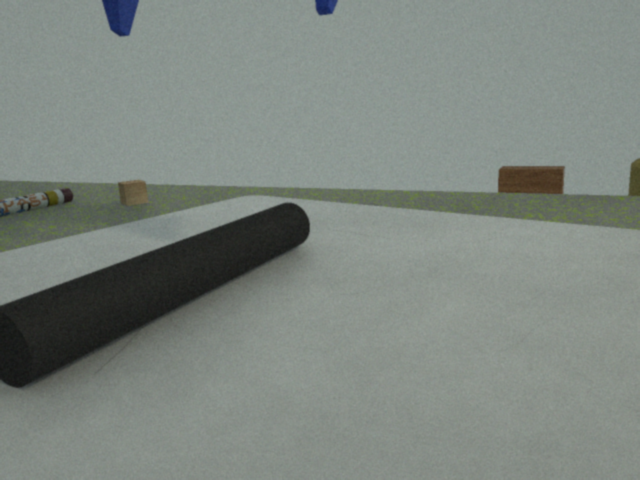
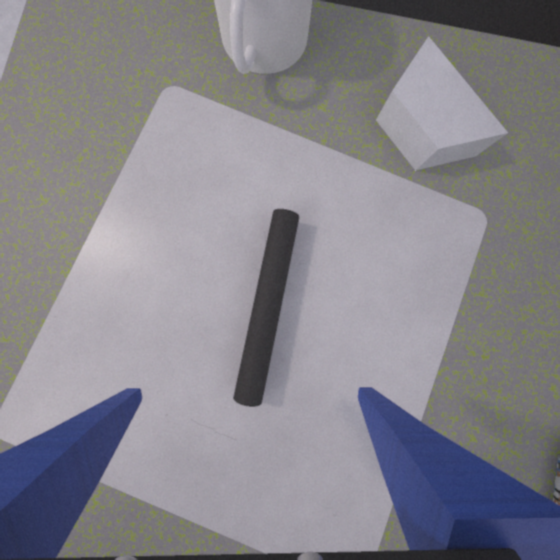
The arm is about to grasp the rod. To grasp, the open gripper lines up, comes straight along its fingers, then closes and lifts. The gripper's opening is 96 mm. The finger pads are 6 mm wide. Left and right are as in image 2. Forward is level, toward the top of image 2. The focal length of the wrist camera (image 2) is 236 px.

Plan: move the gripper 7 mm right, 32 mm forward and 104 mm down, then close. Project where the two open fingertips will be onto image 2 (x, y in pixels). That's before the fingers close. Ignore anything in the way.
(217, 311) and (324, 311)

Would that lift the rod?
Yes

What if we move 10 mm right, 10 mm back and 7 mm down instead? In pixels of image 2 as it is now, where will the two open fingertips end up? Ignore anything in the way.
(170, 409) and (373, 408)

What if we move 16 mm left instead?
(104, 393) and (322, 392)

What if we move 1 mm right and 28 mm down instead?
(172, 373) and (343, 372)

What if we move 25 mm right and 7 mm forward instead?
(199, 376) and (411, 375)
